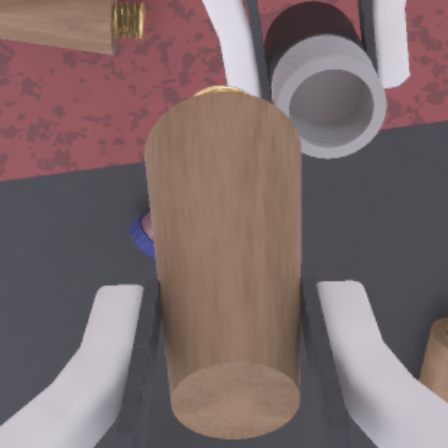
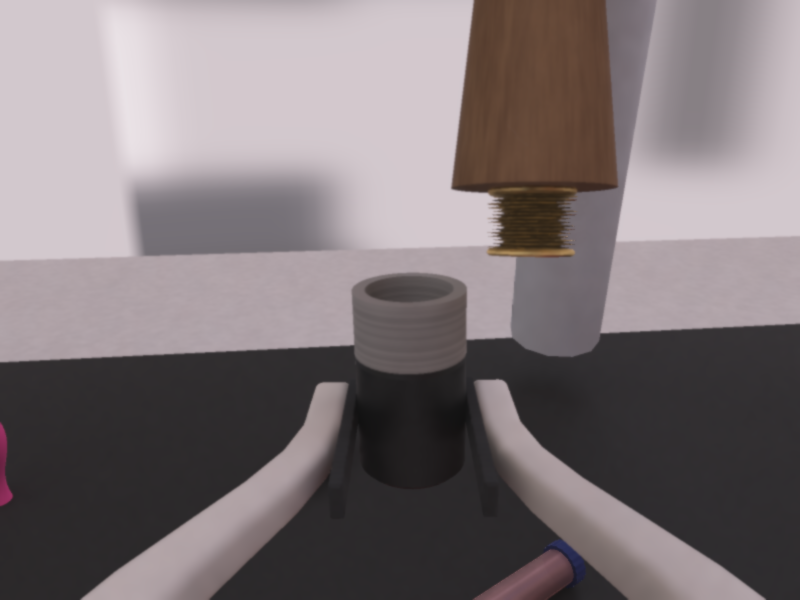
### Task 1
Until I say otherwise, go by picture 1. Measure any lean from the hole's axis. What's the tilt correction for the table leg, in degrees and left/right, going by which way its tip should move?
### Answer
2.2° left
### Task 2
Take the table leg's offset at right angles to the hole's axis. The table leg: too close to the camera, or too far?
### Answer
Too close
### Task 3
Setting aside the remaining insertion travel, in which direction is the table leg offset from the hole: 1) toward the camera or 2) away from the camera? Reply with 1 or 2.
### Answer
1
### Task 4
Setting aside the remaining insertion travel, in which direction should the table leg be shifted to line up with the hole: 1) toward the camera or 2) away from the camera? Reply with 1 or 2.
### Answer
2
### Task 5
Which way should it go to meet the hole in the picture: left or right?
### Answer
Right
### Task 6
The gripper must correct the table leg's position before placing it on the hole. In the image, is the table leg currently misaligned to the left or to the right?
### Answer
To the left
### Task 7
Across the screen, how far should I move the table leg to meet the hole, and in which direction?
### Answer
21.5 mm to the right
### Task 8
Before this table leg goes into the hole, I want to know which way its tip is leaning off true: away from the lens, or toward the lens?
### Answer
Toward the lens
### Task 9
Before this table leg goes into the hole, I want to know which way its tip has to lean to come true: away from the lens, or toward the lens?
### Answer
Away from the lens
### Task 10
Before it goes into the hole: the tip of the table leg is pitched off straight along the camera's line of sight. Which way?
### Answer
Toward the lens
